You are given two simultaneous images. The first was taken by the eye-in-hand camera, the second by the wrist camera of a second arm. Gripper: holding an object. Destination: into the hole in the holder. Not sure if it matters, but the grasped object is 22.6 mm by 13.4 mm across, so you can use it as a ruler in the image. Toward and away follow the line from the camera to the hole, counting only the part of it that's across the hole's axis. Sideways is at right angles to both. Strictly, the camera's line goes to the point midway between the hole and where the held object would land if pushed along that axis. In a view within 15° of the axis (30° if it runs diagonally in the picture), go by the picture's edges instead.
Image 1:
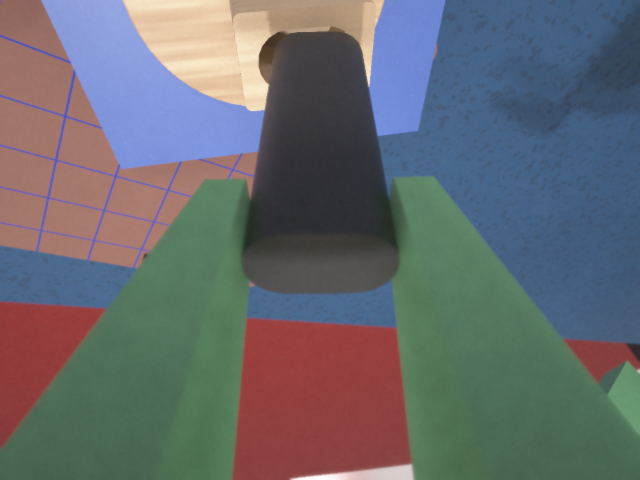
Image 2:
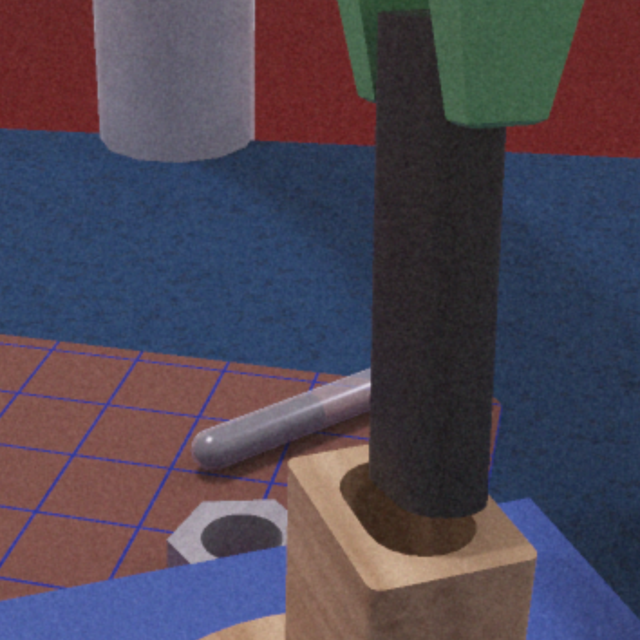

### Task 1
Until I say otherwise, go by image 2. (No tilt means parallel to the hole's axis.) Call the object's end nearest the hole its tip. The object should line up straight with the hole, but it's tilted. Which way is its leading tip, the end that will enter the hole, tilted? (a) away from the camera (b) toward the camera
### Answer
b
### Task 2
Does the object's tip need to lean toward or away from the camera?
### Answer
It needs to lean away from the camera.
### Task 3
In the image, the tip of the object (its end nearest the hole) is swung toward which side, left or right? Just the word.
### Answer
right
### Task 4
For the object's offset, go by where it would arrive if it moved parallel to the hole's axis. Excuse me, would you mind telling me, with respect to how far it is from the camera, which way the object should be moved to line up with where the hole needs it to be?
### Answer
Farther from the camera
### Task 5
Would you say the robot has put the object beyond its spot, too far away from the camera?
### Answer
No
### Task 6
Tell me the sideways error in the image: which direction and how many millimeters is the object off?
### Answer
Right, 3 mm
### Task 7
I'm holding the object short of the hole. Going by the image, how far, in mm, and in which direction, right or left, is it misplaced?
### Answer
3 mm, right
